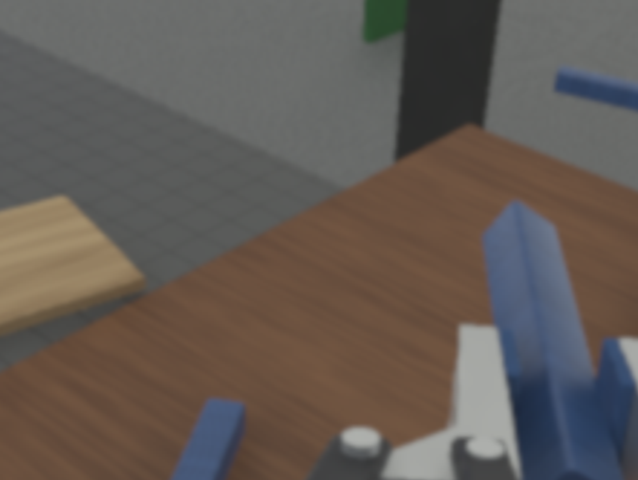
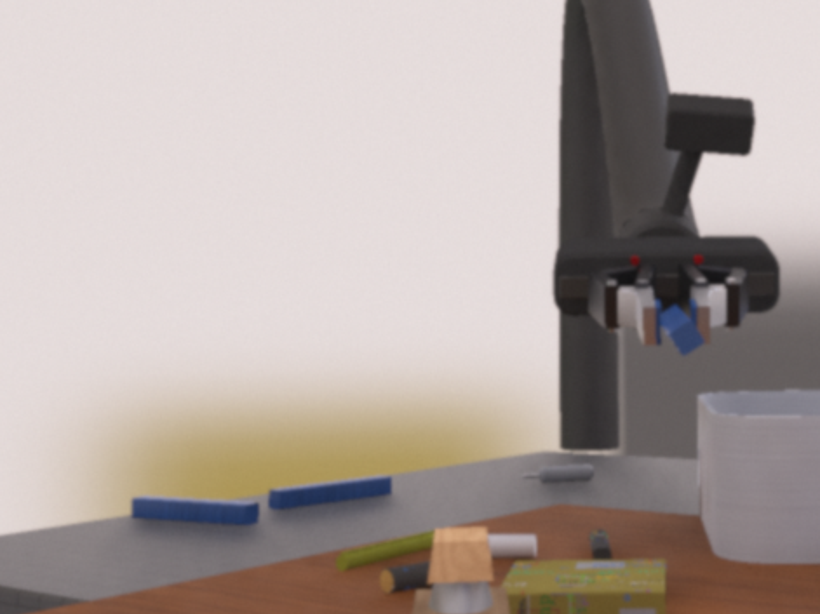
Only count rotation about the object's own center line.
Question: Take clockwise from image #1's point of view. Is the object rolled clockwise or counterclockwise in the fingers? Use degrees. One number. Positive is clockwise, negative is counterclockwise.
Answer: +32
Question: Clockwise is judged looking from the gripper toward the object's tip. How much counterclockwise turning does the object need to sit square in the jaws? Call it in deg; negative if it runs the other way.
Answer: +32
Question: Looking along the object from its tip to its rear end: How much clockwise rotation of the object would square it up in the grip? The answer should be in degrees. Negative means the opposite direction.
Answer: +32
